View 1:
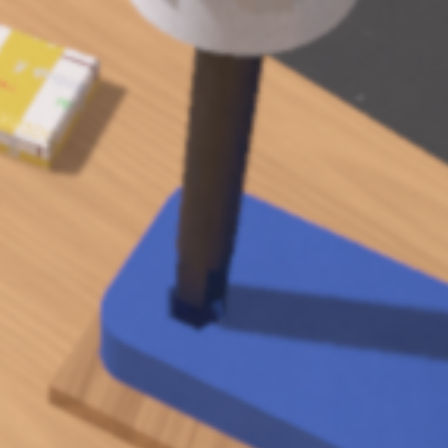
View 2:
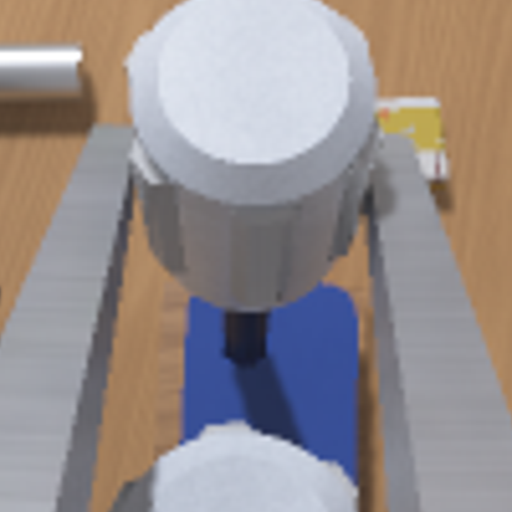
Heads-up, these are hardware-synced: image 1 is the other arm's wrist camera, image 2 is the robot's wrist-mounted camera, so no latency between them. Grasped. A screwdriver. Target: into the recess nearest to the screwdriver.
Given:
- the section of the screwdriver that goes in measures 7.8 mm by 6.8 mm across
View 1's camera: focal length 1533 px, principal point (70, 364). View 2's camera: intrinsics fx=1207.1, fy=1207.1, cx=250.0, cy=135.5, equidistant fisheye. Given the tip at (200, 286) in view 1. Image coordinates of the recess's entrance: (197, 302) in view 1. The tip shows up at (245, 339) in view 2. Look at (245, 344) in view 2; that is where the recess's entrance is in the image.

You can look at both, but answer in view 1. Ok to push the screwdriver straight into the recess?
Yes. It's lined up and straight, so push it straight in.
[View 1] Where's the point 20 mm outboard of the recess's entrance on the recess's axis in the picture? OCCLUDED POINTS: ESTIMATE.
(208, 217)
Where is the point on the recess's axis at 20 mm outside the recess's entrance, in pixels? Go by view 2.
(246, 313)
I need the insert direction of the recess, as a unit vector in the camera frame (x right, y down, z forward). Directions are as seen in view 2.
[-0.01, 0.42, 0.91]
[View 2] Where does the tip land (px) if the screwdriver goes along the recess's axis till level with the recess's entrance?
(245, 344)
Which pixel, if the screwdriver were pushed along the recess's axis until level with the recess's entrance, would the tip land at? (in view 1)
(198, 302)
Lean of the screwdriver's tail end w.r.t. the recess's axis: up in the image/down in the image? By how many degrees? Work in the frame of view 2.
0 degrees
